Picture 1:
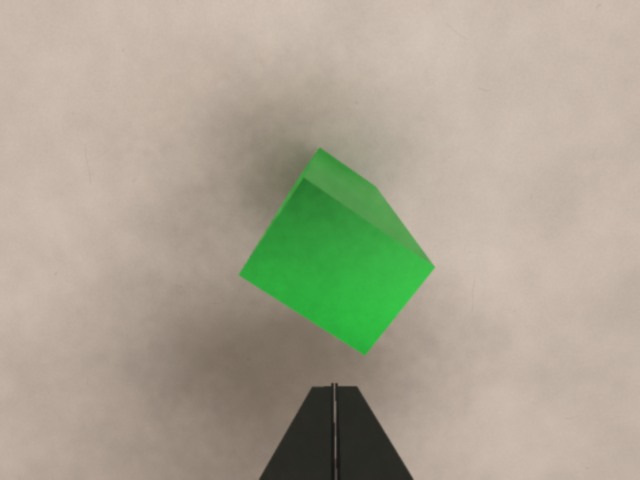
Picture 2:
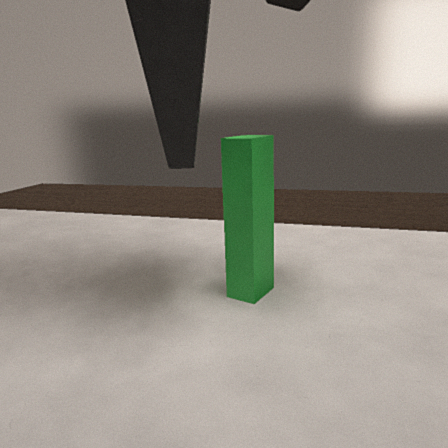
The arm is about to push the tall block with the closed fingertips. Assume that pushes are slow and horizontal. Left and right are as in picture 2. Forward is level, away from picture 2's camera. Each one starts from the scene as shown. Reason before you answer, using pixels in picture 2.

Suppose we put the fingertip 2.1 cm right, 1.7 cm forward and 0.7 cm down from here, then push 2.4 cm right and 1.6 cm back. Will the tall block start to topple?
Center of mass: (249, 218)
Path: (215, 174) to (252, 176)
The push is 8.2 cm up, and the edge of the base is 1.1 cm past the center of mass.
Tipping takes table friction over about 0.1, and most tables have more.
Answer: Yes

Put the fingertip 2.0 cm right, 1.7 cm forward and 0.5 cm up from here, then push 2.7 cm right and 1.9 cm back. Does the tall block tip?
Center of mass: (249, 218)
Path: (212, 155) to (254, 157)
The push is 9.5 cm up, and the edge of the base is 1.1 cm past the center of mass.
Tipping takes table friction over about 0.1, and most tables have more.
Answer: Yes
